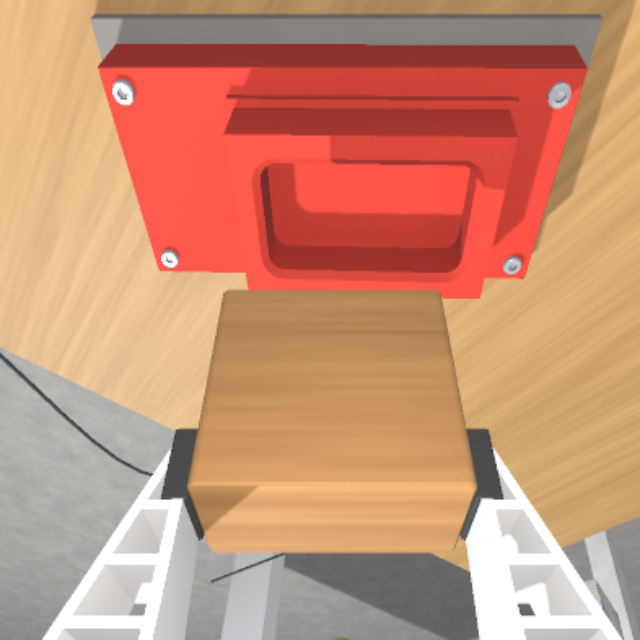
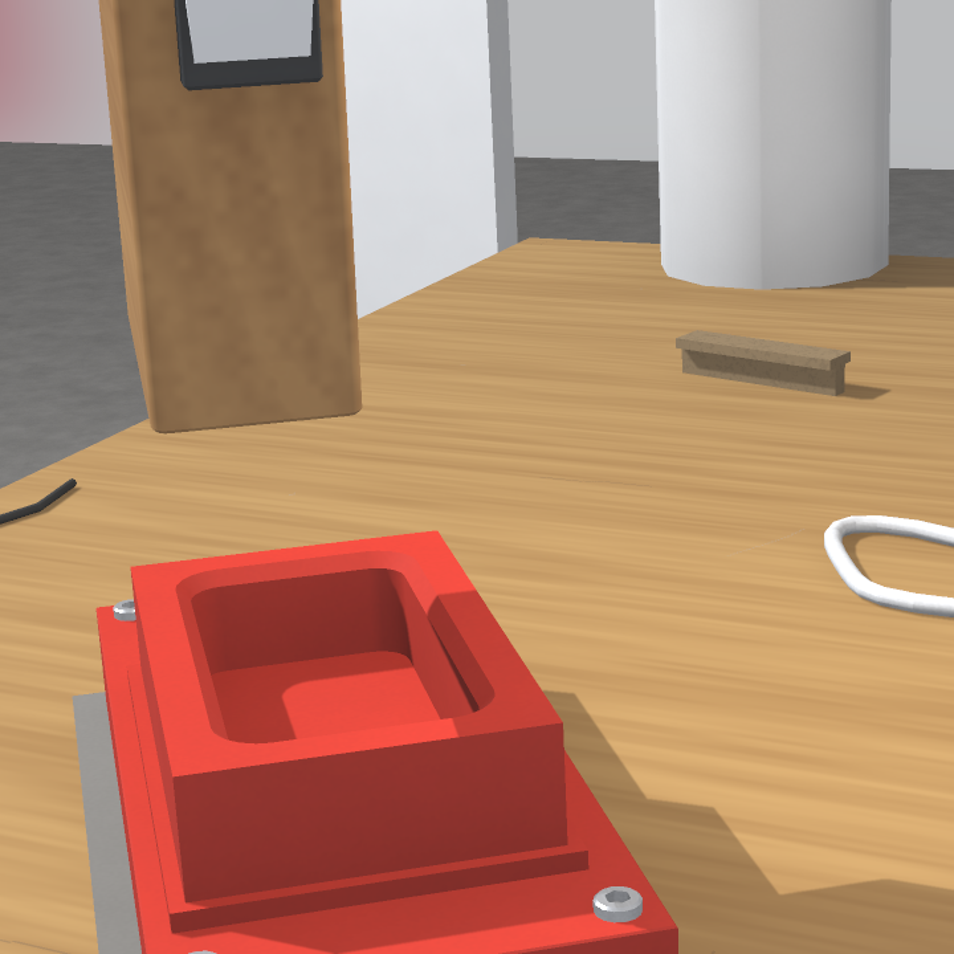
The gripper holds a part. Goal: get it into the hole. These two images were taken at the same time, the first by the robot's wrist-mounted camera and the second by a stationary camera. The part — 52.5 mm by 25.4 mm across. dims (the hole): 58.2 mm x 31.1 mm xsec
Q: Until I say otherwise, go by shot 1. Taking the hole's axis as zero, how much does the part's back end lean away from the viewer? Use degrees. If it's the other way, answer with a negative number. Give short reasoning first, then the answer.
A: If it were straight, the part would be seen about 39° from end-on
It's seen about 39° from end-on
Its back end leans 39 - 39 = 0°
Answer: 0
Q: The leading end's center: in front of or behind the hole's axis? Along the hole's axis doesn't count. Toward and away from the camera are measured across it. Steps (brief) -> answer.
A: Shot 1: leading end at [332, 331], hole at [365, 225]
Shot 2: leading end at [236, 361], hole at [323, 636]
Let g be the gap along the axis, d the offset away from shot 1's camera, and s the offset to the right in shot 1
s ≈ -7.1 mm
In shot 1 it looks 24.7 mm out along the axis: 0.49 g + 0.87 d + 0.04 s = 24.7
In shot 2 it looks 36.6 mm out along the axis: 0.93 g - 0.03 d - 0.37 s = 36.6
Solving: g = 36.8 mm, d = 8.0 mm
Answer: behind
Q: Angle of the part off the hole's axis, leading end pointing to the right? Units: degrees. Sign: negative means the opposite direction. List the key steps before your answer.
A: Leading end at [332, 331]
50 mm back along its center line: [332, 490]
If it were straight, that would be at [317, 491]
The difference has a component of 14.3 px to the right
At about 4.89 px/mm, that's 14.3 / 4.89 = 2.9 mm
Its back end leans asin(2.9 / 50) = 3° that way, so its leading end points to the left
Answer: -3
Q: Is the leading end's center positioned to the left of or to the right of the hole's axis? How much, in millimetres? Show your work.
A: Leading end at [332, 331], hole at [365, 225]
Gap along the axis ≈ 36.8 mm
Pushed straight in, it lands at [339, 250]
Its miss has a component of 24.5 px to the left
Scale that way ≈ 3.45 px/mm
Offset = 24.5 / 3.45 = 7.1 mm
Answer: left, 7.1 mm
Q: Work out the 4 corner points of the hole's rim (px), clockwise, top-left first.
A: [257, 166], [480, 169], [459, 277], [269, 273]
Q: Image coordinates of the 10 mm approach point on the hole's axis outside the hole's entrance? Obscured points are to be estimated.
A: [364, 245]
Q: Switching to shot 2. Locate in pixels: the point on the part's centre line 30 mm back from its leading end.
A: [219, 132]
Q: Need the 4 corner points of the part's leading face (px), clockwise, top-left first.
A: [131, 315], [303, 300], [360, 414], [156, 434]
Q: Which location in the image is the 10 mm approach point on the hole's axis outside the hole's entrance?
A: [318, 565]
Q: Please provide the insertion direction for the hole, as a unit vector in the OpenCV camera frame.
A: [0.05, 0.95, 0.30]
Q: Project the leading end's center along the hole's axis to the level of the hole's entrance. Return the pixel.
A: [259, 623]
